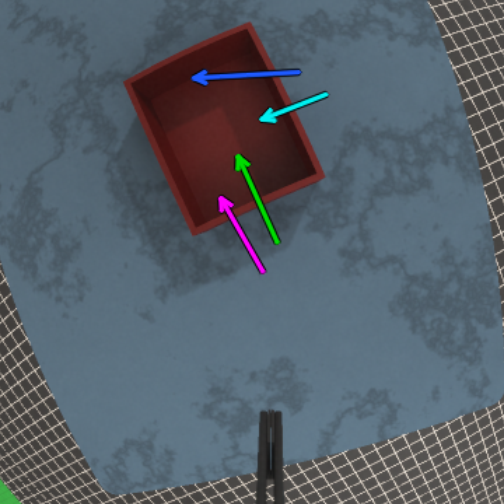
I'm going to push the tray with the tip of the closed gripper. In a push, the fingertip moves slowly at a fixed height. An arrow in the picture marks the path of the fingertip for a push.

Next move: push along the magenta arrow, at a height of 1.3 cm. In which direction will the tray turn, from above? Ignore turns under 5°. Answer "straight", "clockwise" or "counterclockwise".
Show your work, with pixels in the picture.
The push goes from (262, 271) to (220, 198).
In the picture, it goes mostly up.
The center of mass is at (225, 131).
The push's line passes left of the center of mass.
Pushing up, left of the center of mass, turns it clockwise.
Answer: clockwise
